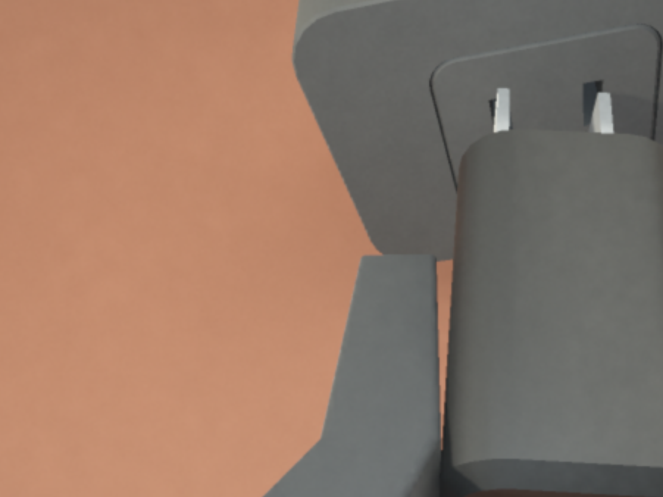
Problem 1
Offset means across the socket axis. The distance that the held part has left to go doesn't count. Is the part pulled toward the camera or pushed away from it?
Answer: pulled
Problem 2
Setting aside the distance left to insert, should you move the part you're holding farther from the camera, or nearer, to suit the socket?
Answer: Farther
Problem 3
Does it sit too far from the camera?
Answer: No.
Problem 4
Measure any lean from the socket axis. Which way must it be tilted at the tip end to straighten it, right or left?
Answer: left
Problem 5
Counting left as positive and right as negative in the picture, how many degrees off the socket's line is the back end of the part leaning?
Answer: 5°
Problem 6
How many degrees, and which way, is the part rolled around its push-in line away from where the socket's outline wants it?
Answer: 12° clockwise.
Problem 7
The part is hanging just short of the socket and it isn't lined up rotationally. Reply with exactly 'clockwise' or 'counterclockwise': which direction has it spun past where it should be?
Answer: clockwise
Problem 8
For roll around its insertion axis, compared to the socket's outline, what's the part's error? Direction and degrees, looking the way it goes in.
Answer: Clockwise 12°
